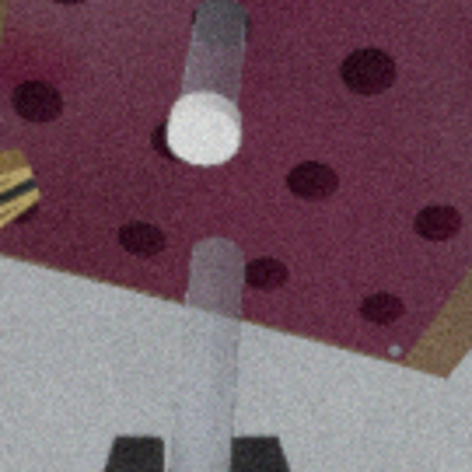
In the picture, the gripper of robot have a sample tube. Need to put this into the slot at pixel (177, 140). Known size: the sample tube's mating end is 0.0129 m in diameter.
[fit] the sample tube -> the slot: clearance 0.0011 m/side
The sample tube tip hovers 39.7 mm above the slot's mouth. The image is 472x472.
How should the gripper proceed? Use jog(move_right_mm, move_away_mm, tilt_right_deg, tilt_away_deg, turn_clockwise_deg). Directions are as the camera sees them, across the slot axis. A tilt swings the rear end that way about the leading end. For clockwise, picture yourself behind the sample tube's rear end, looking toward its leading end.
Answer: jog(-15.1, -3.4, -1, 1, 0)
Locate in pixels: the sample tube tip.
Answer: (218, 254)
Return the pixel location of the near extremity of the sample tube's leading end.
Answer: (221, 237)
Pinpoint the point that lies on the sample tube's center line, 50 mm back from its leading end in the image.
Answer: (205, 409)
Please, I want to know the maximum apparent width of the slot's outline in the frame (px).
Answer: 54 px
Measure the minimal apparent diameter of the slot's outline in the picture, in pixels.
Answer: 43 px
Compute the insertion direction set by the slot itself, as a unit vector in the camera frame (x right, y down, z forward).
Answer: [0.09, -0.78, 0.62]
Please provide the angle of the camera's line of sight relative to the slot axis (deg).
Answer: 37°
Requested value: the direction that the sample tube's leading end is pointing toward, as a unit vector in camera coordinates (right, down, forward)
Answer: [0.07, -0.77, 0.63]
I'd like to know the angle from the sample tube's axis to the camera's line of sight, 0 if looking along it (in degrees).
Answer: 42°
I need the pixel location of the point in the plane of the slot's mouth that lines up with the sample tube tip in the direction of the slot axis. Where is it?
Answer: (229, 158)
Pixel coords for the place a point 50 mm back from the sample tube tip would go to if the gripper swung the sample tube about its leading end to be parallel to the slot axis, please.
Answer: (199, 412)
